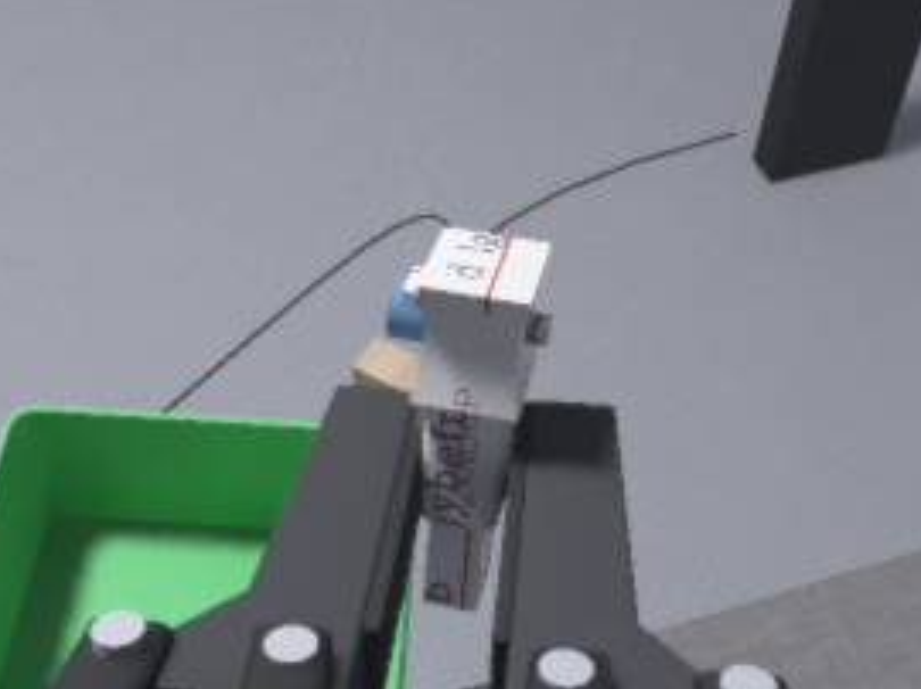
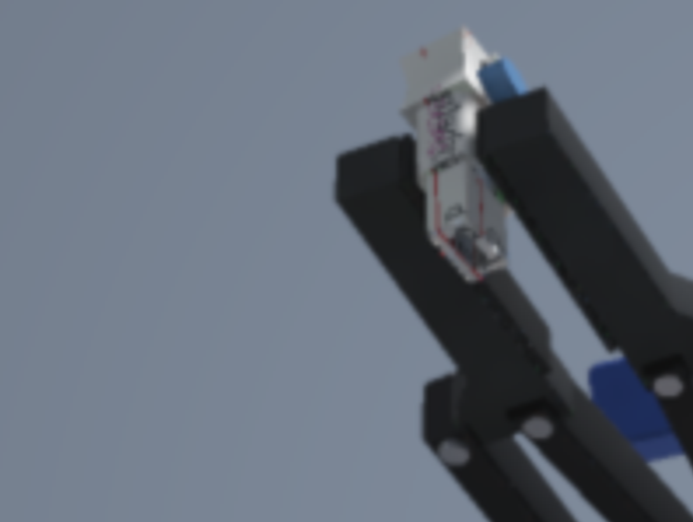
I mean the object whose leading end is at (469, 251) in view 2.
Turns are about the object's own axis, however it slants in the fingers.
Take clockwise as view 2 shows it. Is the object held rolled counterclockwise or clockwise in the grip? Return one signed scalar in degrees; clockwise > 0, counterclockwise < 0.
-6
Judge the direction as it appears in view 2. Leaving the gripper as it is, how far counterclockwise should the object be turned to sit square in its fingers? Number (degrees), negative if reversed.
-6
